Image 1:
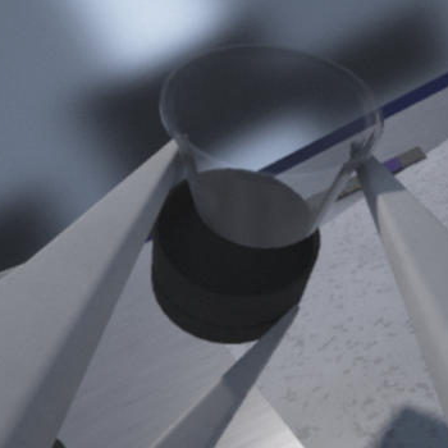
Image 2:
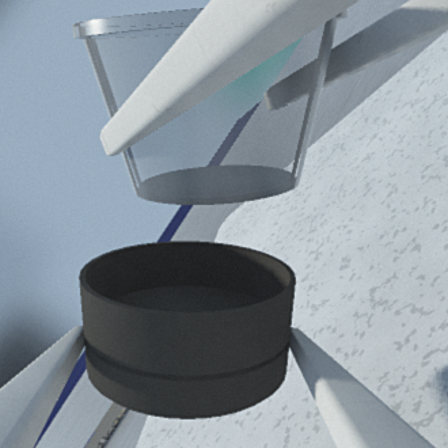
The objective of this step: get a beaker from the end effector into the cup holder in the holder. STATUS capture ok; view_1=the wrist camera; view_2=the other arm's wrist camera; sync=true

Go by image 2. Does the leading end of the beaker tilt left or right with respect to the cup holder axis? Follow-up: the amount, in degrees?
Right, 5°
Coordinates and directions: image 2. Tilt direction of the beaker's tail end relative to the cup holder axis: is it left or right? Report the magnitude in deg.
Left, 5°
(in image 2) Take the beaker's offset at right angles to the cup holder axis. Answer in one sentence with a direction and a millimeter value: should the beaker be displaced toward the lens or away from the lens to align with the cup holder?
It should be displaced 1.6 mm away from the lens.
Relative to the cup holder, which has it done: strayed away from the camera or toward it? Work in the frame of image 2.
toward
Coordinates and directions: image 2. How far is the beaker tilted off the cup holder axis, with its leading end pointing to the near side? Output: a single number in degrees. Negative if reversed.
-1
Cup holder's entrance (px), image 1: [239, 227]
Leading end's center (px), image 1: [261, 196]
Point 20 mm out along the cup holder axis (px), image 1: [249, 179]
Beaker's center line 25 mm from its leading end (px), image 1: [272, 118]
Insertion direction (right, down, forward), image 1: [-0.21, 0.71, 0.68]
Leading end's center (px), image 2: [216, 184]
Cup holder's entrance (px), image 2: [187, 271]
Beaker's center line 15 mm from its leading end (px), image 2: [212, 104]
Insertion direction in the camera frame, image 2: [-0.01, 0.89, 0.46]
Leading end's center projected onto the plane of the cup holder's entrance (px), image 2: [213, 274]
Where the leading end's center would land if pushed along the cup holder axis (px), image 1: [250, 242]
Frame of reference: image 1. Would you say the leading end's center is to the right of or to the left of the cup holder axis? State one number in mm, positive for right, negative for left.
3.9
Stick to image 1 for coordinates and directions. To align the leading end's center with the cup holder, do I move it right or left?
Left
